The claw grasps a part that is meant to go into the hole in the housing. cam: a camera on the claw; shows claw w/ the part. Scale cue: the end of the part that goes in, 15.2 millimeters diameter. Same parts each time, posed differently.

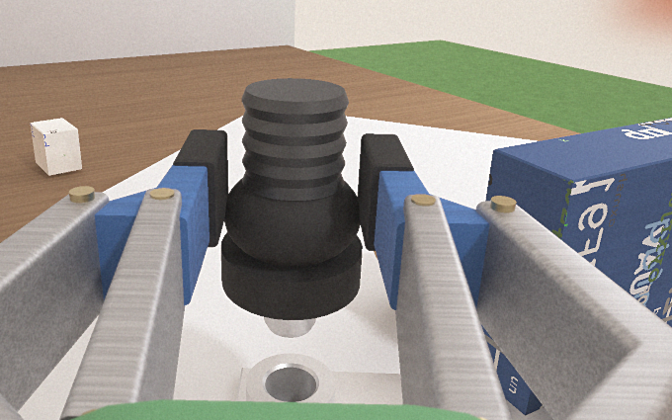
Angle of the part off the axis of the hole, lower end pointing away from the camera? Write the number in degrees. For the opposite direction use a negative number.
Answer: 0

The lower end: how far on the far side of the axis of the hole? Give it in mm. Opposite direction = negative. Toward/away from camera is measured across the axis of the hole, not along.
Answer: 1.7
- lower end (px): (289, 324)
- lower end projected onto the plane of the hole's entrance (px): (288, 378)

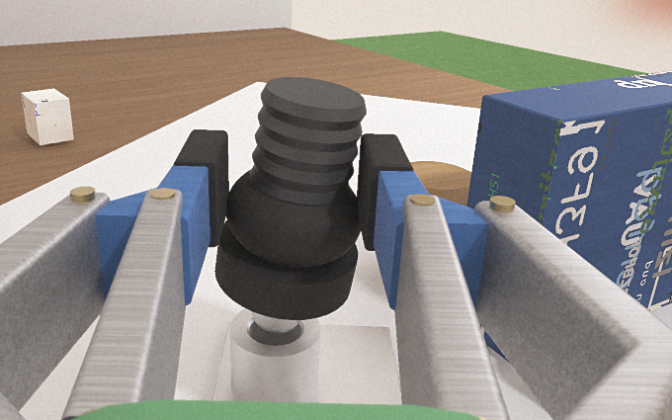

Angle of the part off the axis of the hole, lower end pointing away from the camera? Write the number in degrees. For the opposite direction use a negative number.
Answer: 2

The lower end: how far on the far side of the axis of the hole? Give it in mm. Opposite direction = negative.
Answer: 0.0
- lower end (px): (275, 318)
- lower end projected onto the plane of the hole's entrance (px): (275, 327)

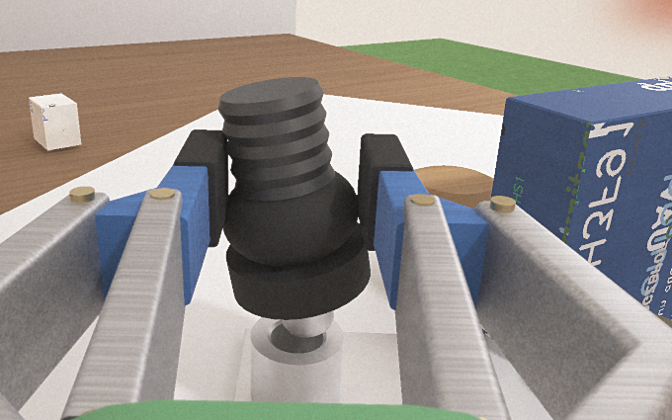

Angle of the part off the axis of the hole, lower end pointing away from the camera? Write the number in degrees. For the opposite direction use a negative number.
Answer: -1

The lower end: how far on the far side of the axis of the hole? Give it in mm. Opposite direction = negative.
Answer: 1.6
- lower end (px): (309, 323)
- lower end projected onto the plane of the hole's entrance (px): (309, 331)

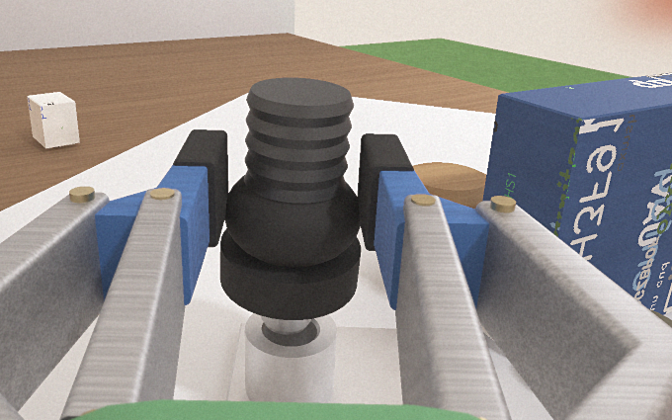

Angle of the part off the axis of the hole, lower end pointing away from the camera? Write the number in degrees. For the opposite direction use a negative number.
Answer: 2

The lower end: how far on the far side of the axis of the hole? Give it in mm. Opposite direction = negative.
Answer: 1.7
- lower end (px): (285, 320)
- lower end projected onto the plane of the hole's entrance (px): (285, 324)

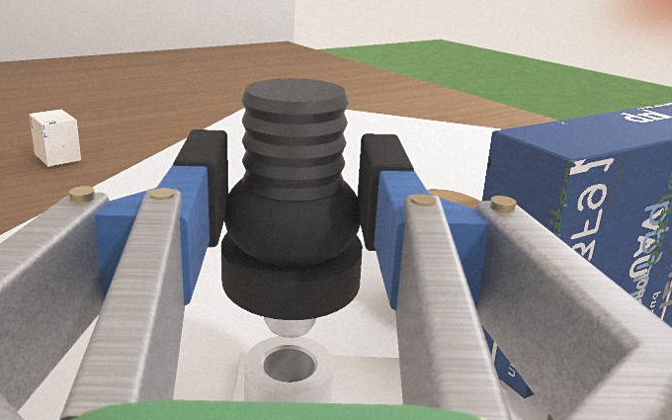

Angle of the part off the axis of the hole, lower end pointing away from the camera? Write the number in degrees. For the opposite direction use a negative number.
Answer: 0

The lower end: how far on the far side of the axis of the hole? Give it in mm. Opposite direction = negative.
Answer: 0.0
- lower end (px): (289, 324)
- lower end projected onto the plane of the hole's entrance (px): (289, 362)

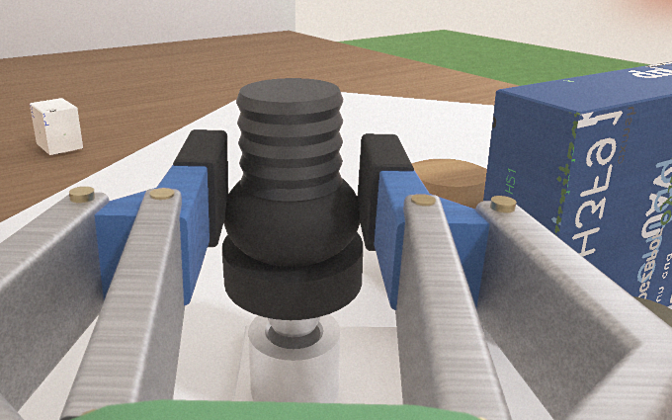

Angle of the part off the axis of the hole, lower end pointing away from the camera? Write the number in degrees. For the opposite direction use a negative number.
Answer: 0

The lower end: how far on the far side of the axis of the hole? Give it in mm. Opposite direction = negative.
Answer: 0.1
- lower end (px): (294, 323)
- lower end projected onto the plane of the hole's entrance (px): (294, 330)

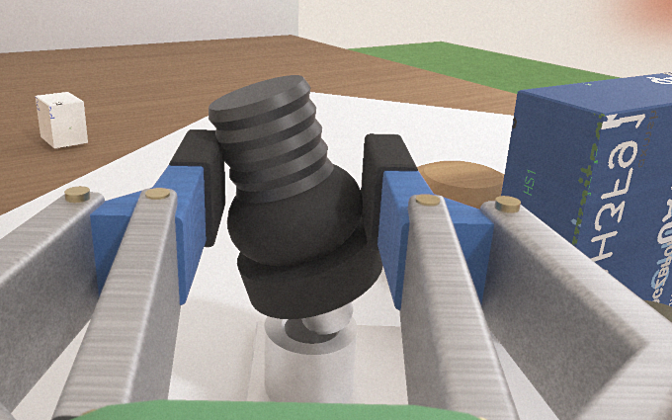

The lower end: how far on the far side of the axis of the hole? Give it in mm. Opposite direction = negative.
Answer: -0.1
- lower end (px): (330, 320)
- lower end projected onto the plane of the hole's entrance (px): (329, 326)

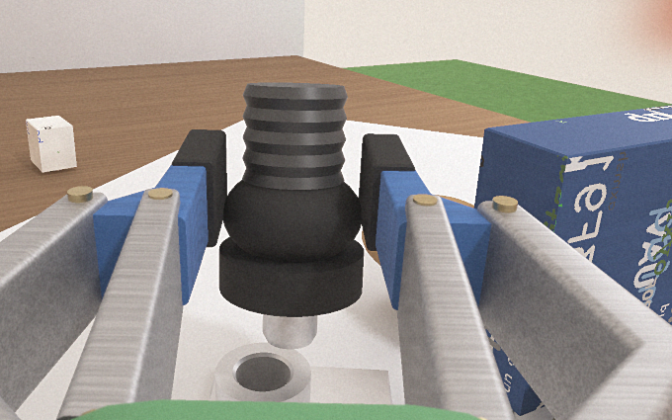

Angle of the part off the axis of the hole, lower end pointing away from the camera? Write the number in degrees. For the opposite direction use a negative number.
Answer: -9

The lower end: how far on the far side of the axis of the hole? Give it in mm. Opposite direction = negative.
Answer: 1.7
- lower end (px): (289, 338)
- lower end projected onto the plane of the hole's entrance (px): (288, 367)
